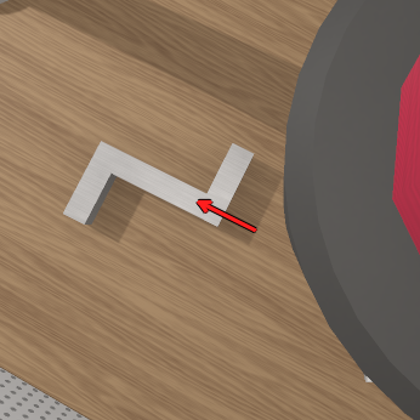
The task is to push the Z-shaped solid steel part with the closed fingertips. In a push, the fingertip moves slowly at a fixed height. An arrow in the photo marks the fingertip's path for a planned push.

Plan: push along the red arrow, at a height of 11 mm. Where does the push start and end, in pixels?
From (254, 229) to (199, 202)

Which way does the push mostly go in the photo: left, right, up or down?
left

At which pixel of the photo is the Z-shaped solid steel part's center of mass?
(160, 184)

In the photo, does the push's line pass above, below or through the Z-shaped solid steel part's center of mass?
Through it

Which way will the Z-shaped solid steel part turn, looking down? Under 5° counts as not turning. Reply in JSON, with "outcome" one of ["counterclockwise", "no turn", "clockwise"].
{"outcome": "no turn"}
